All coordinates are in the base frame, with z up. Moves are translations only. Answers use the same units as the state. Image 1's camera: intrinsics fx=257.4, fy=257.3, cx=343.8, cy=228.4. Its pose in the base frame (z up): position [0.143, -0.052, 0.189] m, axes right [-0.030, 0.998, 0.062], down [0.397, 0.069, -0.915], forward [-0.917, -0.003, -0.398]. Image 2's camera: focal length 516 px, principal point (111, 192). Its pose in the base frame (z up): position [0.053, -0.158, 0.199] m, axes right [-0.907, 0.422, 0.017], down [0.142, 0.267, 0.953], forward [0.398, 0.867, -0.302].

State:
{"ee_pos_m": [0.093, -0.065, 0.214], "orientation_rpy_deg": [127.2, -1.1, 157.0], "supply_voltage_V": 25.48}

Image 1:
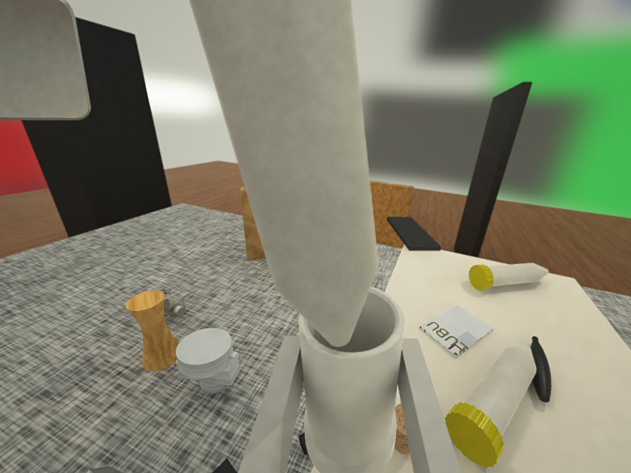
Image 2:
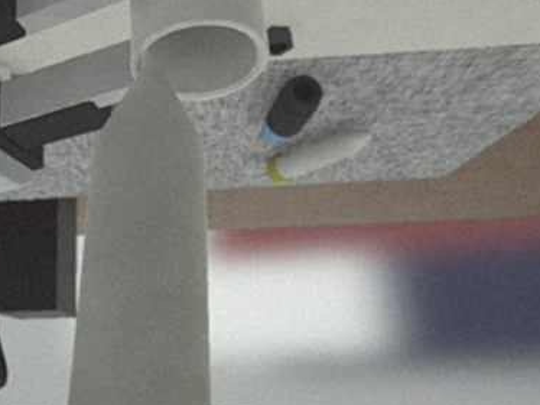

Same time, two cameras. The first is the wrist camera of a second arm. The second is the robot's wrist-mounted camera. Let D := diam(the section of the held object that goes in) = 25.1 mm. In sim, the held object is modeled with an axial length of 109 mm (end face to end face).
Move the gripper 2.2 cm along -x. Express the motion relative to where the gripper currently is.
[-0.022, 0.000, 0.000]
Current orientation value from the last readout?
[127.2, -1.1, 157.0]
